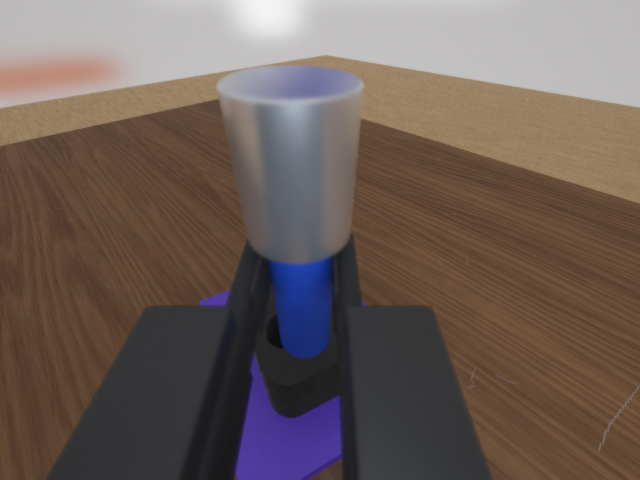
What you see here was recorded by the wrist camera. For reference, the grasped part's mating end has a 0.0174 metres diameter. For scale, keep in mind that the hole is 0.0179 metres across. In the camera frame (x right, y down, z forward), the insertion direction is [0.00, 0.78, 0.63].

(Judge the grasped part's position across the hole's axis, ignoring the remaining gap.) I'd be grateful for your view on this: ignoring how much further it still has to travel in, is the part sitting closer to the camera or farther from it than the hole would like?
closer
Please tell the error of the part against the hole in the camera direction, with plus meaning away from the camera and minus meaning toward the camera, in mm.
-12 mm
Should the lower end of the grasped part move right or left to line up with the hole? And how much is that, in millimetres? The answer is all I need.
Left, 7 mm
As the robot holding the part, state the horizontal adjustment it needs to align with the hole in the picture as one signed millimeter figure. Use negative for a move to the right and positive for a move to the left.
+7 mm
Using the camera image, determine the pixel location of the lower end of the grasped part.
(305, 334)
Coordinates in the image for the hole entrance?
(286, 328)
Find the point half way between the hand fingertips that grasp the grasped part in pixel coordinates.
(301, 250)
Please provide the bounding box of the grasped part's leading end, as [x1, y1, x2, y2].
[280, 314, 329, 358]
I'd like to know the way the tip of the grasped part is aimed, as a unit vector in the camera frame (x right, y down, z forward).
[-0.01, 0.77, 0.64]
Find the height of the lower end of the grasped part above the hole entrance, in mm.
14 mm
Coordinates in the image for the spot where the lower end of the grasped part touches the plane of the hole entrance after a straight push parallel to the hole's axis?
(306, 354)
